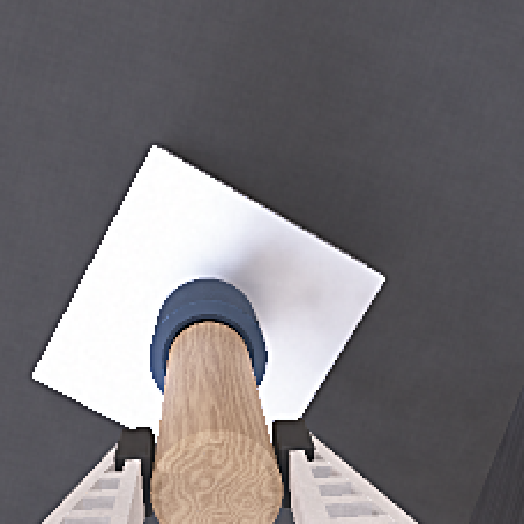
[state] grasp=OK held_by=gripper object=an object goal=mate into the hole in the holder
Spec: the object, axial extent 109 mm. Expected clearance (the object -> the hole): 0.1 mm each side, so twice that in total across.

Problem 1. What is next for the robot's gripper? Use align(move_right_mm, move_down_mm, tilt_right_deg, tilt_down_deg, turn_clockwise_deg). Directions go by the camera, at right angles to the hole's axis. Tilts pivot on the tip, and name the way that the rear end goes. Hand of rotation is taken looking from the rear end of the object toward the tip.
align(-0.1, 0.0, 0, 0, 0)
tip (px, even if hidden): (208, 360)
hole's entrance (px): (208, 359)
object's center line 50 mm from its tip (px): (211, 406)
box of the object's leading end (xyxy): [174, 327, 242, 393]
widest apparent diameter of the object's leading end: 69 px
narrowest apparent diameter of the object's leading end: 66 px
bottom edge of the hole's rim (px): (208, 397)
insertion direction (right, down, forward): [-0.01, -0.24, 0.97]
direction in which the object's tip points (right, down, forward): [-0.01, -0.24, 0.97]
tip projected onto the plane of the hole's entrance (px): (208, 359)
